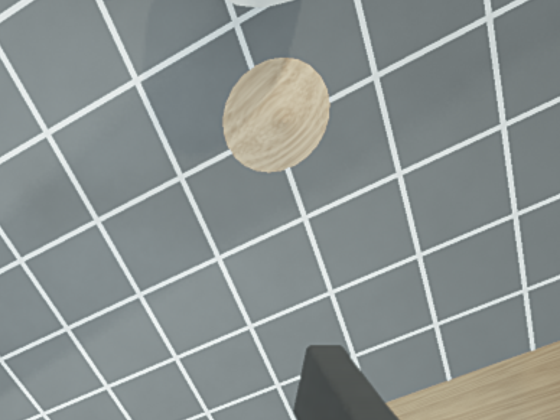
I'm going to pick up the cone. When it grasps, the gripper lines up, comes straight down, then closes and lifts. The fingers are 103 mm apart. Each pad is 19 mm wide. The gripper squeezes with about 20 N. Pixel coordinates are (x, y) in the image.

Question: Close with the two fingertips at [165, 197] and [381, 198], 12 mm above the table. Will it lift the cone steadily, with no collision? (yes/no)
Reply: no
